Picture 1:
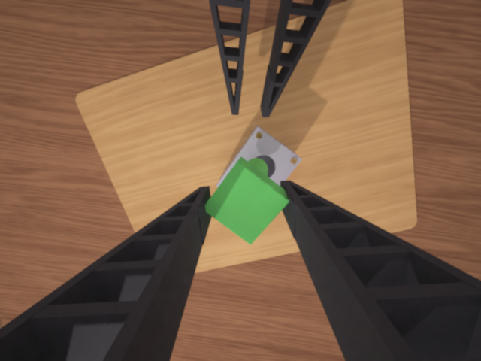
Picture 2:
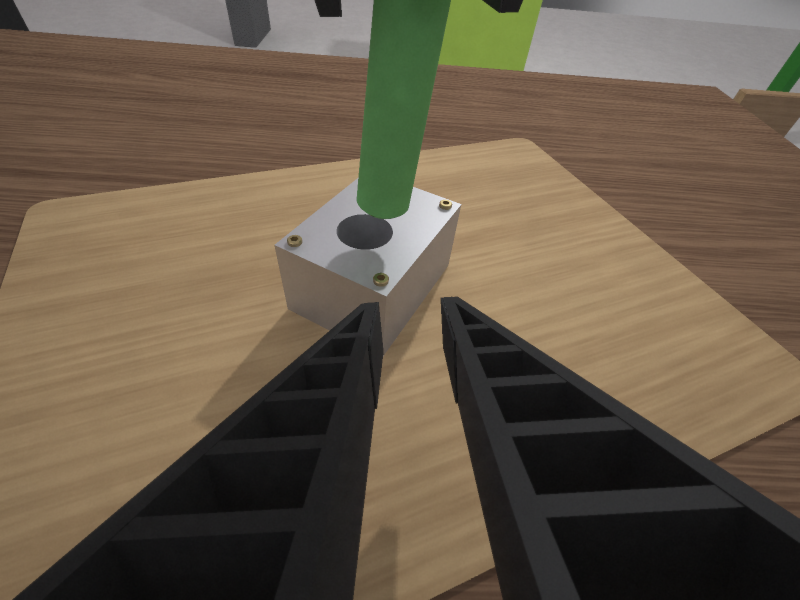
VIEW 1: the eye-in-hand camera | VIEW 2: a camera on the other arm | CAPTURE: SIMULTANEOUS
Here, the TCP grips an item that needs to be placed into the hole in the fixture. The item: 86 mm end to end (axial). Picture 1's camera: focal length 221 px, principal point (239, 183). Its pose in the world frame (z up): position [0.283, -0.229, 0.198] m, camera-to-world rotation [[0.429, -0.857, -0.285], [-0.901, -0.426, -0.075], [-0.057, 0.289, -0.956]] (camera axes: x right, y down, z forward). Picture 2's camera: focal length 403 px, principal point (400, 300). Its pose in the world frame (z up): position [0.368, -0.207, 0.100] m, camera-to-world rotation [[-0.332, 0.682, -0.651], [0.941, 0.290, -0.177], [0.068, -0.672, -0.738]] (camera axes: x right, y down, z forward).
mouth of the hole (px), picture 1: (263, 167)
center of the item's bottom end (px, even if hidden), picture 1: (256, 169)
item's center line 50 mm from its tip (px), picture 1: (250, 185)
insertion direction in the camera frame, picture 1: [0.06, -0.29, 0.96]
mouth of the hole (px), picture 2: (364, 231)
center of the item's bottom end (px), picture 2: (382, 206)
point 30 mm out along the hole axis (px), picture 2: (365, 163)
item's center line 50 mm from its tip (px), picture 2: (402, 64)
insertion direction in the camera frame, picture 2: [-0.07, 0.67, 0.74]
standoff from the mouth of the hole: 13.0 mm
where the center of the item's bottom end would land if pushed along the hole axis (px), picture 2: (381, 232)
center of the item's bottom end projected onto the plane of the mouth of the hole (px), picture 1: (255, 165)
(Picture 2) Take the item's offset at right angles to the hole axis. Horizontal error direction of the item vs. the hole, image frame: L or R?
R
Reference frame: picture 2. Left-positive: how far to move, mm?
6.7 mm
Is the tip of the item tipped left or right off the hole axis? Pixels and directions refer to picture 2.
left
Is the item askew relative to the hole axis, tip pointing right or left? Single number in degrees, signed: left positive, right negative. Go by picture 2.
5
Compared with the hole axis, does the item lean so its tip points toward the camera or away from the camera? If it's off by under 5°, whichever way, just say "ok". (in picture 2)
ok
